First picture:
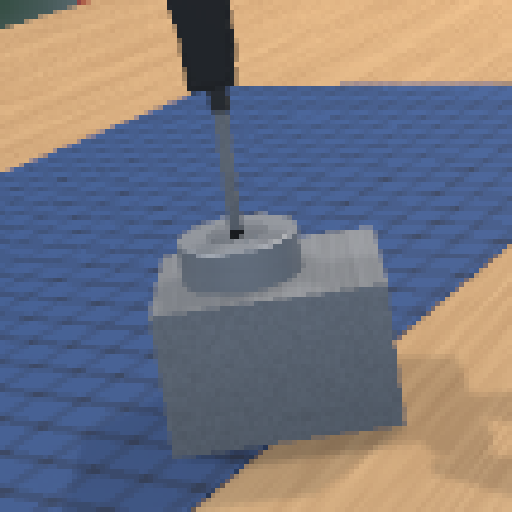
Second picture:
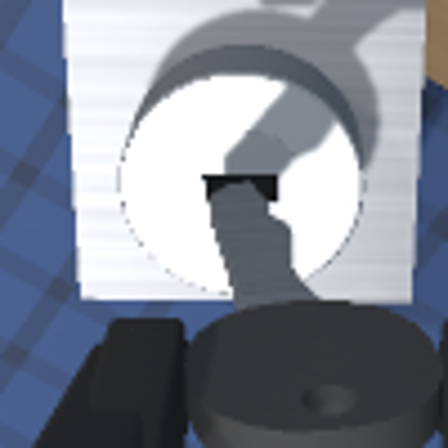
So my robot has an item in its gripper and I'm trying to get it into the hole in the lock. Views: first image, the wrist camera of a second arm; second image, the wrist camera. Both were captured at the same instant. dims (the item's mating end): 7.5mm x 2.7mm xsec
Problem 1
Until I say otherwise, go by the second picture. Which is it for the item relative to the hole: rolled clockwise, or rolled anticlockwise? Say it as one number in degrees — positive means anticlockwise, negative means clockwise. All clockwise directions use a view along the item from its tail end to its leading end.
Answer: 1

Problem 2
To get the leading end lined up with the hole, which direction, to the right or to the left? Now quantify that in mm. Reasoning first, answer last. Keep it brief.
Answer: Leading end at (241, 194), hole at (241, 188)
Gap along the axis ≈ 1.4 mm
Pushed straight in, it lands at (241, 189)
Its miss has a component of 0.2 px to the right
Scale that way ≈ 9.59 px/mm
Offset = 0.2 / 9.59 = 0.0 mm
=> 0.0 mm

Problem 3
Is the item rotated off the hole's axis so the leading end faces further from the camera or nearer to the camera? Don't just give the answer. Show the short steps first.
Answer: Leading end at (241, 194)
30 mm back along its center line: (295, 334)
If it were straight, that would be at (222, 349)
The difference has a component of 19.0 px nearer to the camera
At about 10.54 px/mm, that's 19.0 / 10.54 = 1.8 mm
Its tail end leans asin(1.8 / 30) = 3° that way, so its leading end points further from the camera
=> Further

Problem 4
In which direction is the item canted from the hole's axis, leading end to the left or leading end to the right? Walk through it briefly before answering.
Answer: Leading end at (241, 194)
30 mm back along its center line: (295, 334)
If it were straight, that would be at (222, 349)
The difference has a component of 70.7 px to the right
At about 12.18 px/mm, that's 70.7 / 12.18 = 5.8 mm
Its tail end leans asin(5.8 / 30) = 11° that way, so its leading end points to the left
=> Left
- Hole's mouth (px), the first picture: (236, 232)
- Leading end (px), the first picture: (235, 226)
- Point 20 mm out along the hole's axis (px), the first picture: (222, 141)
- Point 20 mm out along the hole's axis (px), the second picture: (230, 281)
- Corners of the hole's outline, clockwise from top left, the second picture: (202, 173), (280, 174), (280, 203), (203, 202)
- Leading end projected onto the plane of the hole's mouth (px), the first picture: (236, 232)
